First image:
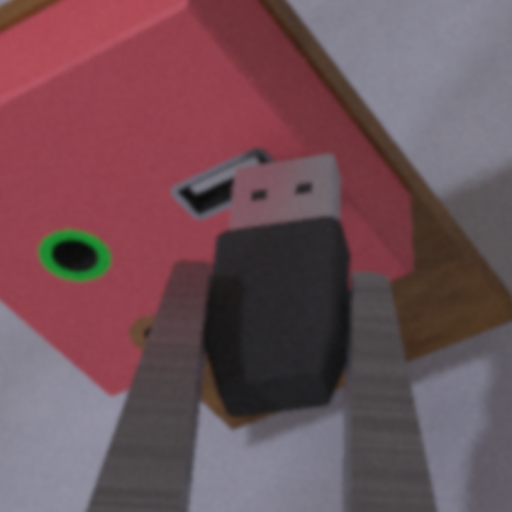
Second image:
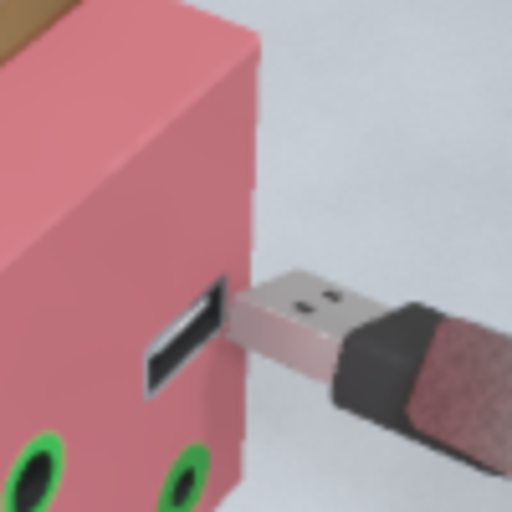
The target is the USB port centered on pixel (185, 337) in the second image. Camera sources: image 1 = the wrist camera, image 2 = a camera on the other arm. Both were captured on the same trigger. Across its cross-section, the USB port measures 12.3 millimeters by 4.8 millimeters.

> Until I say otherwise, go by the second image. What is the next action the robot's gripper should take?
Roll the grasped USB drive 19.3° counterclockwise, as seen from its back end. Shift the grasped USB drive 5.5 mm down in the image and 6.6 mm toward the camera. Then slide it straight in.

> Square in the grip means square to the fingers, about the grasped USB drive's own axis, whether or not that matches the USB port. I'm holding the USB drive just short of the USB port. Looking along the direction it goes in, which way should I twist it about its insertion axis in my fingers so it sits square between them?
Clockwise
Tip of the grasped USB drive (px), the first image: (288, 173)
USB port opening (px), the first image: (228, 184)
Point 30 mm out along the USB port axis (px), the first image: (211, 369)
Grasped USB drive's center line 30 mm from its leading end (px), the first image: (275, 362)
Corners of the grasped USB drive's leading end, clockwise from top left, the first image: (234, 167), (333, 152), (341, 180), (244, 194)
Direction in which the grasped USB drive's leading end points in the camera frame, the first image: [0.00, -0.72, 0.70]
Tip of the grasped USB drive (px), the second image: (260, 302)
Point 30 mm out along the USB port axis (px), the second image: (471, 464)
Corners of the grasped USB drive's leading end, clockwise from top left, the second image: (232, 293), (298, 265), (287, 311), (222, 340)
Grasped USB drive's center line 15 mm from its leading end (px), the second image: (399, 363)
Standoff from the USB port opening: 2.6 mm
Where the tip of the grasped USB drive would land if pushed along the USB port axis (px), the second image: (236, 292)
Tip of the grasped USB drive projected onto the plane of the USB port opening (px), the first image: (288, 159)

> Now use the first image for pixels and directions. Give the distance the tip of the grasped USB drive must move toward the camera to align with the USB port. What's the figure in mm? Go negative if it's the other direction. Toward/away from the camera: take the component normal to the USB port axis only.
-4.8

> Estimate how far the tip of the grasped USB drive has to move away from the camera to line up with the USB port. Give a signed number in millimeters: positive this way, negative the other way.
4.8
